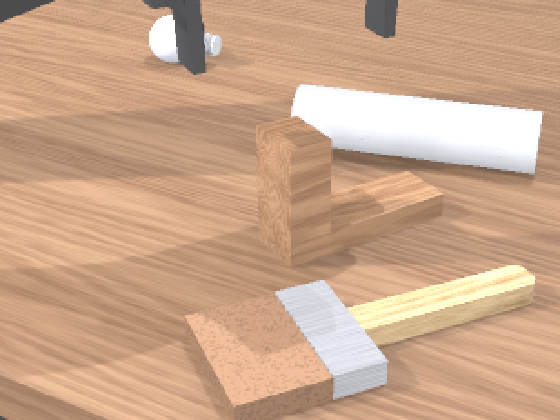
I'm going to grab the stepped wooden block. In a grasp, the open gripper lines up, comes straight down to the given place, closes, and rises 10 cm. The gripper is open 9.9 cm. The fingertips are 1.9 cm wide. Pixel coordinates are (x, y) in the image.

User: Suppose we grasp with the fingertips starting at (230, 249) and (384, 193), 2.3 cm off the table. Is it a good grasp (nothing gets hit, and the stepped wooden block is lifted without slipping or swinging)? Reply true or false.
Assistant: true
